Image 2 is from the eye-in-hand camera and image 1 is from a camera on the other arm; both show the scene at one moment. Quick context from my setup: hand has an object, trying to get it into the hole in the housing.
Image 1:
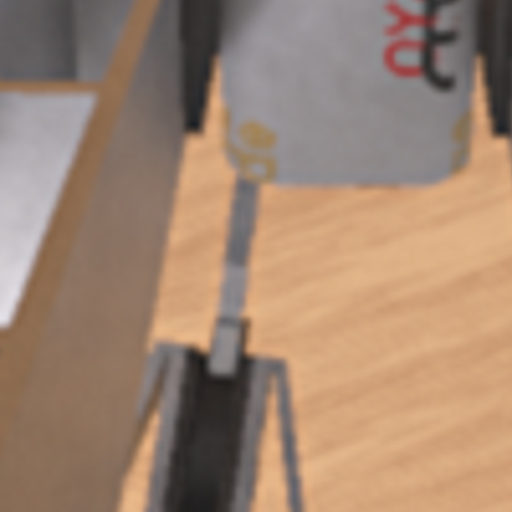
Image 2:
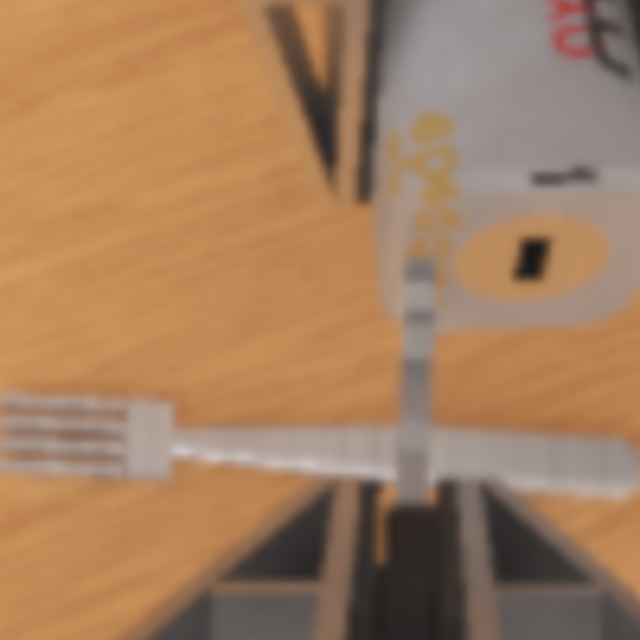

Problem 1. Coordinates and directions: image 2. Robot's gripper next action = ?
Tilt the object's rear end 8 deg to the right, pivoting on its leading end. Twist it 4 deg clockwise, as seen from its rear end. Shift the object 8.5 mm to the right and 6.0 mm away from the viewer. Then slide it straight in.
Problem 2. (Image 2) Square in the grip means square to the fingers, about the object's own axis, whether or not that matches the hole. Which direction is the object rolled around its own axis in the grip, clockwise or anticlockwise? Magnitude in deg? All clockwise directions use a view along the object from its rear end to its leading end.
Unclear from this view: somewhere between 12 deg clockwise and 19 deg anticlockwise. A closer look or another angle would help.
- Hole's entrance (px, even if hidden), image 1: [354, 127]
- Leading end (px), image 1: [247, 183]
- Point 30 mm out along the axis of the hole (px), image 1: [351, 374]
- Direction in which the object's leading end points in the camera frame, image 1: [0.15, -0.87, -0.48]
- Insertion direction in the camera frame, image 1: [0.01, -0.89, -0.45]
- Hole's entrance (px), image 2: [532, 258]
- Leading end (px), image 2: [420, 266]
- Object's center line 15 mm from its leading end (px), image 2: [414, 446]
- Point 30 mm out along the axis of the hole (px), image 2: [586, 612]
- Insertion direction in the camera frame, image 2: [-0.10, -0.92, 0.37]
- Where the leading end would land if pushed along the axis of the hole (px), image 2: [416, 231]
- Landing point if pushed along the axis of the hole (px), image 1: [246, 153]
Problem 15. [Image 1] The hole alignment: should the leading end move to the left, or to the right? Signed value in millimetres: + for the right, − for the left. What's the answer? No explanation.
9.5
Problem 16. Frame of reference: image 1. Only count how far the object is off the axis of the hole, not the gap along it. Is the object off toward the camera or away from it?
toward
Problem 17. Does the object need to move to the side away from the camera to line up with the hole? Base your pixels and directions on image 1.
Yes
